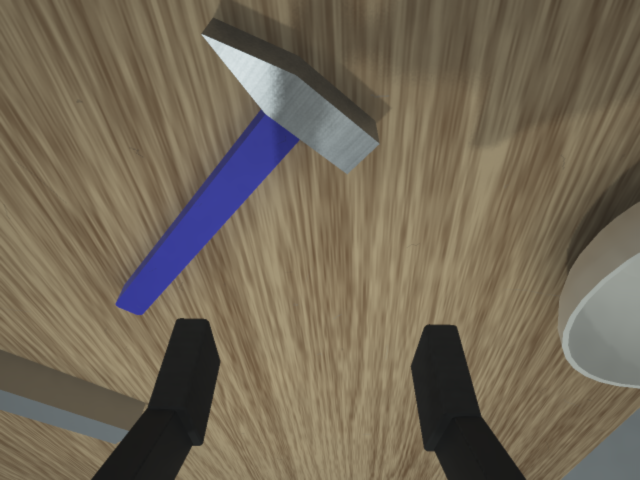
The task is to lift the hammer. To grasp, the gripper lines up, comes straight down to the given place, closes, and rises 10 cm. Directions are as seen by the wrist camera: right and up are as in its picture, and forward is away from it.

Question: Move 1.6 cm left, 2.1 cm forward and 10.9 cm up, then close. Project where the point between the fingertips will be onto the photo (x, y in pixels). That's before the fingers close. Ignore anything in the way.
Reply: (275, 42)

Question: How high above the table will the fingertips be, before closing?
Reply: 0.9 cm

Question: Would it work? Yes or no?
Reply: Yes
